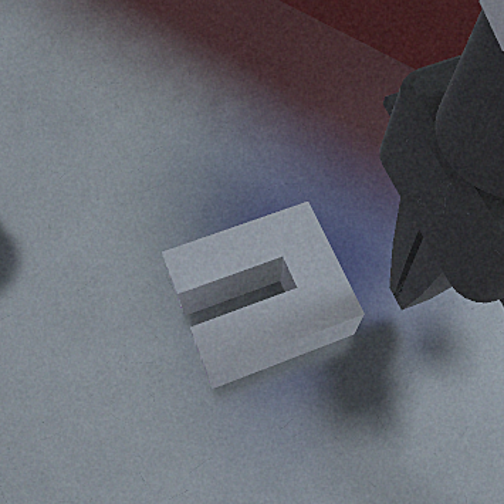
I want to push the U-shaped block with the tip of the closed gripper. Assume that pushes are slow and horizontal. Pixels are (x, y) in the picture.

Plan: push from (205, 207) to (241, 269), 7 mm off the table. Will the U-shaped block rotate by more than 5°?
No
